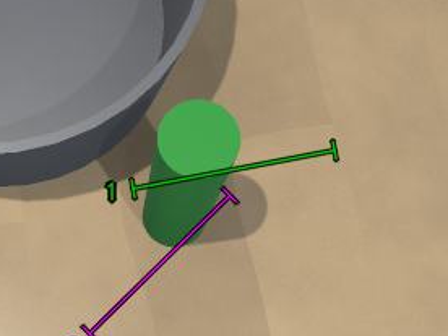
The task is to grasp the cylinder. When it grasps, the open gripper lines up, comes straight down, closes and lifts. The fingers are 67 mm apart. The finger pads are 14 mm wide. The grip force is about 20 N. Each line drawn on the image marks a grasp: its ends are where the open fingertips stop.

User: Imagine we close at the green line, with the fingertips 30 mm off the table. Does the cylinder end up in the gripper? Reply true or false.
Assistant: true
